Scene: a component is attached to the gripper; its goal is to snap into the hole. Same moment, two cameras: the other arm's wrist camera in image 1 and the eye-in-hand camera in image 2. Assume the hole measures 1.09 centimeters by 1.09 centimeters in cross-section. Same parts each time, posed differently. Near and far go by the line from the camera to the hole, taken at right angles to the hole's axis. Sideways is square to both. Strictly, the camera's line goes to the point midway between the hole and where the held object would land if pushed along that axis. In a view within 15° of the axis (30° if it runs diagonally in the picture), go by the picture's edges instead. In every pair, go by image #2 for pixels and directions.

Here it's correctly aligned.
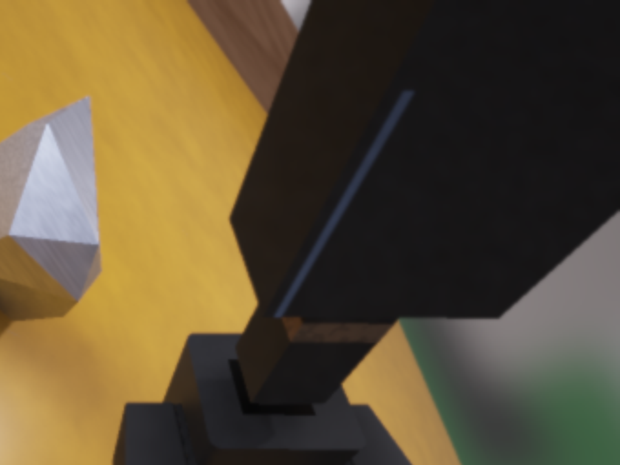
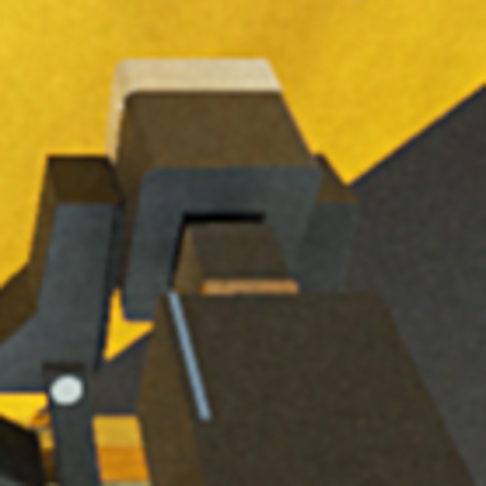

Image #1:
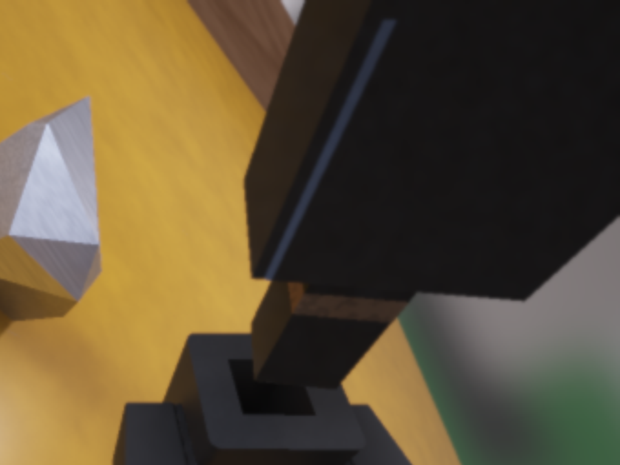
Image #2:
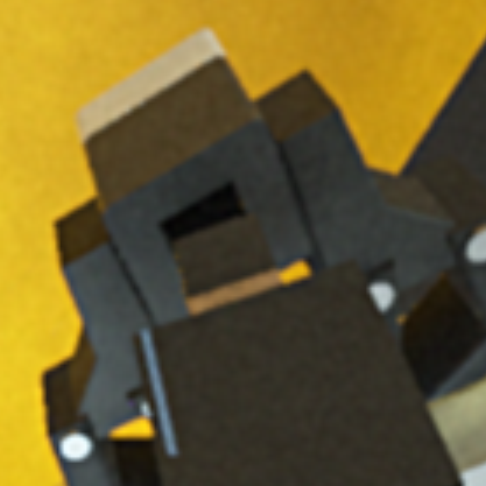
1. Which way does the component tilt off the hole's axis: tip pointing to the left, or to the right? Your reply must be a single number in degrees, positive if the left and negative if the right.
-3
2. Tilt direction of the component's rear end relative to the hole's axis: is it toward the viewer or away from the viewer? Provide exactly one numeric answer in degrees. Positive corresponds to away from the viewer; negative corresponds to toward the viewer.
+1
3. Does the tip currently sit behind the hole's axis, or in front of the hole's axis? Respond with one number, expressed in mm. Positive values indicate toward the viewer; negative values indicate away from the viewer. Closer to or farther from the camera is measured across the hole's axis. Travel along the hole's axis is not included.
0.0
